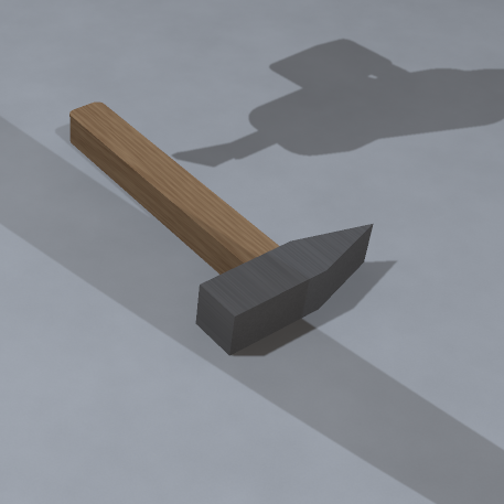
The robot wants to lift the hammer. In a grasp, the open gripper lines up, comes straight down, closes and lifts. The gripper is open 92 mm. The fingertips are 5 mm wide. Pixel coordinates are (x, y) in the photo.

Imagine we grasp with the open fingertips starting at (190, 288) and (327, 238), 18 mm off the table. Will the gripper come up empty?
No
